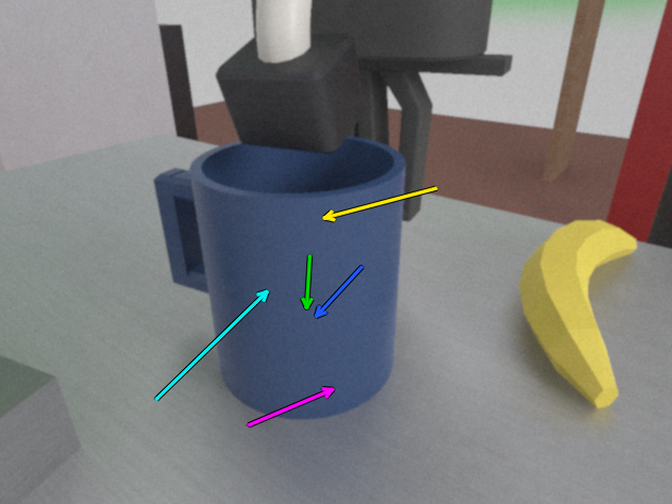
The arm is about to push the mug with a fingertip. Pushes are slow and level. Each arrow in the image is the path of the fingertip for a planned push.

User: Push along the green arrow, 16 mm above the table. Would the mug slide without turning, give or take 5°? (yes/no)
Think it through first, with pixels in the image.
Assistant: The push goes from (309, 256) to (306, 307).
In the image, it goes mostly down.
The center of mass is at (289, 275). Projected to the push's height, it's at (292, 317).
The push's line passes right of the center of mass.
Pushing down, right of the center of mass, turns it clockwise.
Answer: no
